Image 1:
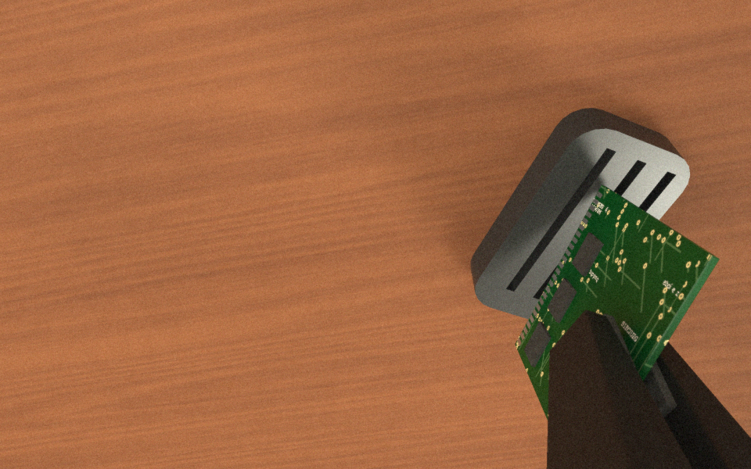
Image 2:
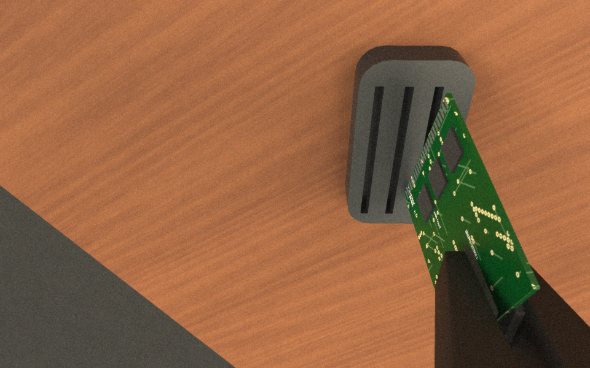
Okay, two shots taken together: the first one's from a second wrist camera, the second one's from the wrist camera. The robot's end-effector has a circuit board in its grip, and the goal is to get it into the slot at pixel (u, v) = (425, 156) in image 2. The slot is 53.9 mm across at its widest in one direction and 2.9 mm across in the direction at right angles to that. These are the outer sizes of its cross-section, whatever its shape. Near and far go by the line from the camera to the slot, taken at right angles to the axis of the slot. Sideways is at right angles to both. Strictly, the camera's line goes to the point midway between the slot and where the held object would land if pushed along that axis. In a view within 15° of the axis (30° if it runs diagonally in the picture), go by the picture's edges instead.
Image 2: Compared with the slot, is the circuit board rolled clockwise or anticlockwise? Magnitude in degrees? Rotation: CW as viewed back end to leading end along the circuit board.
Clockwise, 1°
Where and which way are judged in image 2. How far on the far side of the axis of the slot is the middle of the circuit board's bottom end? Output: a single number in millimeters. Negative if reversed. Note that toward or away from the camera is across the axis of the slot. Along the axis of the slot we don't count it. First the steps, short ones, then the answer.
Image 2: leading end at (424, 150), slot at (425, 156)
Image 1: leading end at (558, 268), slot at (556, 226)
Let g be the gap along the axis, d the offset away from image 2's camera, and s the offset to the right in image 2
s ≈ 0.4 mm
In image 2 it looks -2.1 mm out along the axis: 0.6 g + 0.8 d = -2.1
In image 1 it looks 11.6 mm out along the axis: 0.64 g - 0.71 d - 0.29 s = 11.6
Solving: g = 8.4 mm, d = -8.9 mm
Final answer: -8.9
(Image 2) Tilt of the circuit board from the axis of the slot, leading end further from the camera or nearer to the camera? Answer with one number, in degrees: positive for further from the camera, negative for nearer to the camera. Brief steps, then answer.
Leading end at (424, 150)
30 mm back along its center line: (453, 229)
If it were straight, that would be at (447, 208)
The difference has a component of 26.1 px further from the camera
At about 2.52 px/mm, that's 26.1 / 2.52 = 10.4 mm
Its back end leans asin(10.4 / 30) = 20° that way, so its leading end points nearer to the camera
Final answer: -20
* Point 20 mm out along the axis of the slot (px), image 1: (574, 271)
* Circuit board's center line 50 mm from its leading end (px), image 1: (623, 352)
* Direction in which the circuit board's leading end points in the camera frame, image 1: [0.03, -0.29, 0.96]
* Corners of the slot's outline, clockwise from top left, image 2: (435, 86), (444, 86), (417, 213), (409, 213)
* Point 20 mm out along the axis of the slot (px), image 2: (438, 191)
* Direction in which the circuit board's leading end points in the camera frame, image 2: [-0.14, -0.81, 0.56]
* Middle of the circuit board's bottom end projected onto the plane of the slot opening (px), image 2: (419, 136)
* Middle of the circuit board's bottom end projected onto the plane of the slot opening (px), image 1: (552, 250)
